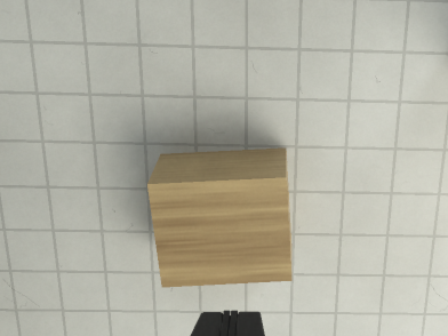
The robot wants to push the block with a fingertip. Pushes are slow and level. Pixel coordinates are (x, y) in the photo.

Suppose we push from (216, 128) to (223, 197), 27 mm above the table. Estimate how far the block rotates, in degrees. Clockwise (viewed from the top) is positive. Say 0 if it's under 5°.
0
